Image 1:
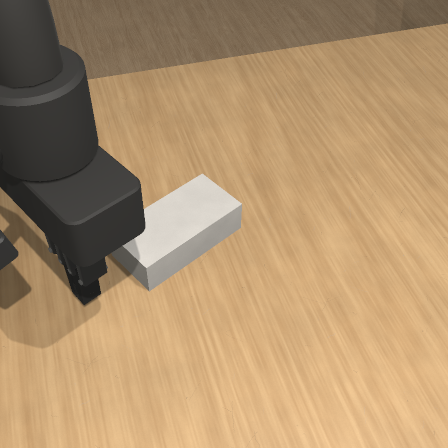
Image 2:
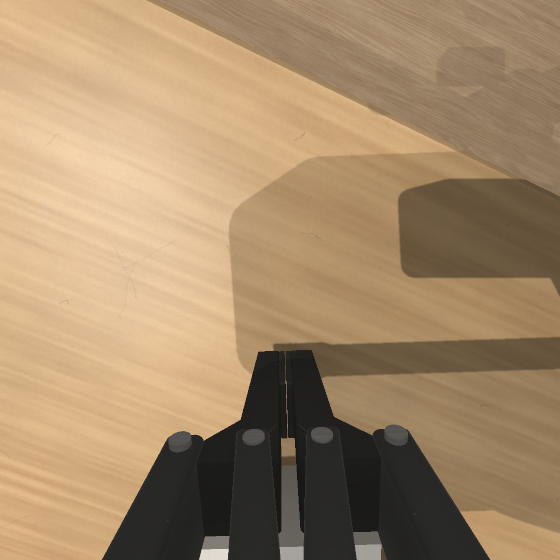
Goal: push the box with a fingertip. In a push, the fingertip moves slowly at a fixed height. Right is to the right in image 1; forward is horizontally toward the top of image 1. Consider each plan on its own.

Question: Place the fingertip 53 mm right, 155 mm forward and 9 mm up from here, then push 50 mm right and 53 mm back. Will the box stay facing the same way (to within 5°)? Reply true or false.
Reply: false

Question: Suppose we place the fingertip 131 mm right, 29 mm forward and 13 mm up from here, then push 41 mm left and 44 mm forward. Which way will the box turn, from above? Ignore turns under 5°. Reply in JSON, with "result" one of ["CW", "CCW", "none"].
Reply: {"result": "CCW"}

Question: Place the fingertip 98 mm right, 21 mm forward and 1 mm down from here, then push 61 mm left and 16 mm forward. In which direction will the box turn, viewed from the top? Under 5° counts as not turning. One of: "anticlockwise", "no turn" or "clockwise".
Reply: clockwise

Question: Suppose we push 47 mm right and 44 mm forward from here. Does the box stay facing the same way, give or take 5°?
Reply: Yes.

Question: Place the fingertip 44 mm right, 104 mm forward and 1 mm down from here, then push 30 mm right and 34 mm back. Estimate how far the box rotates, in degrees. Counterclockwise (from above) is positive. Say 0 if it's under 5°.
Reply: 0

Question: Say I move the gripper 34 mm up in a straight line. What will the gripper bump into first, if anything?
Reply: Nothing

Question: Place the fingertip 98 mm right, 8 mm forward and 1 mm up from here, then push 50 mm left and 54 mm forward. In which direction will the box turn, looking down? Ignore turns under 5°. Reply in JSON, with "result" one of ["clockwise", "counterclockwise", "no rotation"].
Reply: {"result": "clockwise"}

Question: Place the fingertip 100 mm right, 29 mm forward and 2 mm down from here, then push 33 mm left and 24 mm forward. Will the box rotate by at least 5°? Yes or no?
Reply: Yes

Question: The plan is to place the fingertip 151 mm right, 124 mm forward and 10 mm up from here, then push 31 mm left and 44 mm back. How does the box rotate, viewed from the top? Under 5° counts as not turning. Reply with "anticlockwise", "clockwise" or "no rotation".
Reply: clockwise

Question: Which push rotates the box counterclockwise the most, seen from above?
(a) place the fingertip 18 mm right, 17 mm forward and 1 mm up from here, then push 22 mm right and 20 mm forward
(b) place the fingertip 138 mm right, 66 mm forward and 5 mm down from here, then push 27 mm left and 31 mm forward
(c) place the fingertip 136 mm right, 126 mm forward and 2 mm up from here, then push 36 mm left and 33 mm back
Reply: (b)

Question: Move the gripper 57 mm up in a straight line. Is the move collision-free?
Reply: Yes.

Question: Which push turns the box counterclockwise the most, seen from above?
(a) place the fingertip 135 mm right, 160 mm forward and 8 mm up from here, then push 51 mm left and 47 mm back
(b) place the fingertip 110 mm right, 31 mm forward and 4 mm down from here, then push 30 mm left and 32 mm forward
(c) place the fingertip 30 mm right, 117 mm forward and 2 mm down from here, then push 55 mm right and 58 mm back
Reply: (a)
